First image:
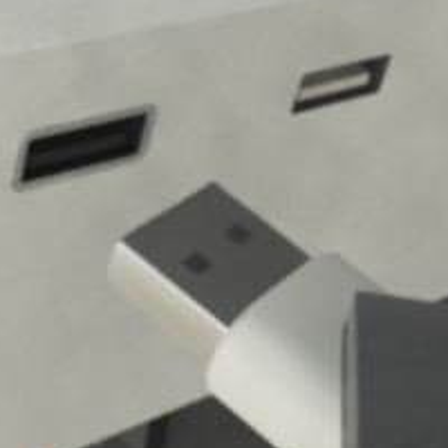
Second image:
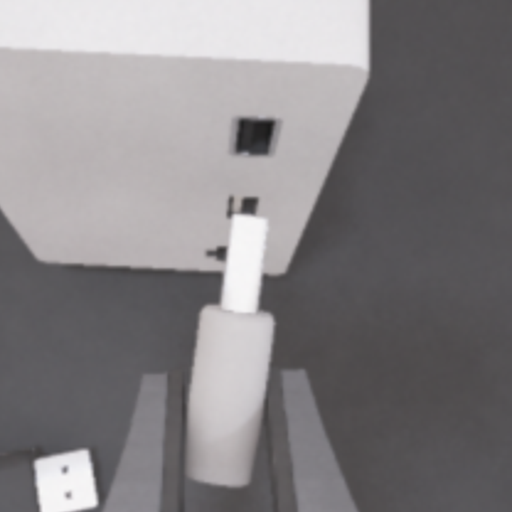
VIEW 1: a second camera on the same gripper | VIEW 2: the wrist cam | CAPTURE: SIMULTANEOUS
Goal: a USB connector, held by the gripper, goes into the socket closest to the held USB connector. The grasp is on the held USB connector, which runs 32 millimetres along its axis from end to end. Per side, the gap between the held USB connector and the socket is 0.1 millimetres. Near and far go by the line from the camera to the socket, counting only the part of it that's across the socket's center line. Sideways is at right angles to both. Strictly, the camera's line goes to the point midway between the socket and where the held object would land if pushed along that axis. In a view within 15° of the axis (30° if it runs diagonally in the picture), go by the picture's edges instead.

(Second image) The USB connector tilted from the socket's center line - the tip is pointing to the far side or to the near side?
Near side
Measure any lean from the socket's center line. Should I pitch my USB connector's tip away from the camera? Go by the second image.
Yes.
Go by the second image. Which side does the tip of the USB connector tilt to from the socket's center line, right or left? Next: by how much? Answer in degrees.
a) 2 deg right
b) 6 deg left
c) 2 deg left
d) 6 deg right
d
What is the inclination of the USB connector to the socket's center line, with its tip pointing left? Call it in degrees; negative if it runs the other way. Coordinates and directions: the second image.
-6
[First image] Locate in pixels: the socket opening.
(85, 146)
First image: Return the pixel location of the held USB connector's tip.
(159, 226)
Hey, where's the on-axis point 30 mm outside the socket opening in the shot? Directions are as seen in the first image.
(299, 376)
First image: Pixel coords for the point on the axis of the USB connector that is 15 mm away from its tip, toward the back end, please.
(298, 338)
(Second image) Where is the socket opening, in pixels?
(254, 137)
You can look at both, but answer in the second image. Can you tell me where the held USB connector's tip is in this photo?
(251, 218)
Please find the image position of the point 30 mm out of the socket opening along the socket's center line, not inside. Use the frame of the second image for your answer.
(245, 362)
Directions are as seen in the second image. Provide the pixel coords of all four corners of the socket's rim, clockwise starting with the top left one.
(238, 117), (276, 119), (268, 155), (234, 153)
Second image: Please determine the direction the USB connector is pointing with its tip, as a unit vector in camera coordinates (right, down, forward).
[0.14, -0.99, 0.06]
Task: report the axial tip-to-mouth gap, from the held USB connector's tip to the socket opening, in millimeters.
11.4 mm
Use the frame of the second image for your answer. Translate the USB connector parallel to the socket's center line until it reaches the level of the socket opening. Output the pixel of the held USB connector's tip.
(254, 137)
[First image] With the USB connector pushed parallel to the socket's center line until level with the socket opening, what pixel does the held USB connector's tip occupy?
(85, 146)
